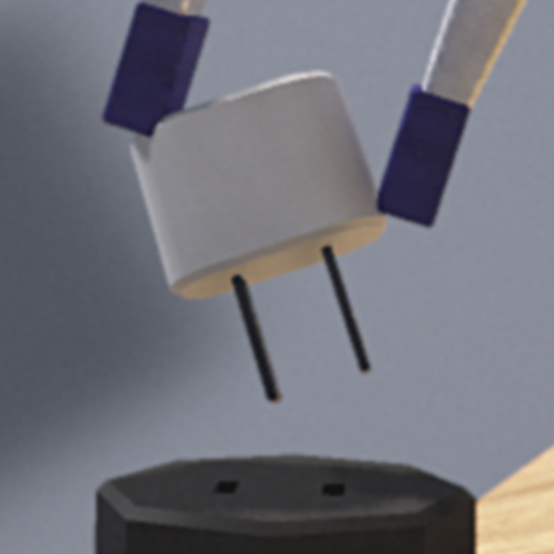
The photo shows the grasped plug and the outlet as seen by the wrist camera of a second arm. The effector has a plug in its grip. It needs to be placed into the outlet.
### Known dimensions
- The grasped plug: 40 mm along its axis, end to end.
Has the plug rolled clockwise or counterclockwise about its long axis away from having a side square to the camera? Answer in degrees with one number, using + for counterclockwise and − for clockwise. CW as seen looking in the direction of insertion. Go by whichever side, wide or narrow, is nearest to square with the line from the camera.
-3
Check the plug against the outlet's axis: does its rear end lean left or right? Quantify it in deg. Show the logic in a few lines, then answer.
Leading end at [321, 386]
30 mm back along its center line: [255, 176]
If it were straight, that would be at [322, 160]
The difference has a component of 67.3 px left
At about 7.28 px/mm, that's 67.3 / 7.28 = 9.2 mm
Its rear end leans asin(9.2 / 30) = 18° that way, so its leading end points right
Answer: Left, 18°
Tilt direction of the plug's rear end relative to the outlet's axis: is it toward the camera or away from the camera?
Away
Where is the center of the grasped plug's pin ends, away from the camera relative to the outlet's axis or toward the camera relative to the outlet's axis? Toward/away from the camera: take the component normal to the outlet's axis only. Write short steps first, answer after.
Leading end at [321, 386], outlet at [279, 488]
Gap along the axis ≈ 9.7 mm
Pushed straight in, it lands at [320, 462]
Its miss has a component of 26.5 px away from the camera
Scale that way ≈ 1.43 px/mm
Offset = 26.5 / 1.43 = 18.5 mm
Answer: Away
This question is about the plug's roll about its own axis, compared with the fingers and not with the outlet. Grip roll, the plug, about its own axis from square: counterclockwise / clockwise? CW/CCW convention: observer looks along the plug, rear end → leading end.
Clockwise
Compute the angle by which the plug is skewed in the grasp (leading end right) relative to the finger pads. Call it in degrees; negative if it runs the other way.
35
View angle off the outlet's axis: 80°
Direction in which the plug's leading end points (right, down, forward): [0.30, 0.91, -0.30]
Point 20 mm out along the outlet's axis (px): [281, 316]
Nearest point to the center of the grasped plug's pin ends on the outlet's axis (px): [280, 404]
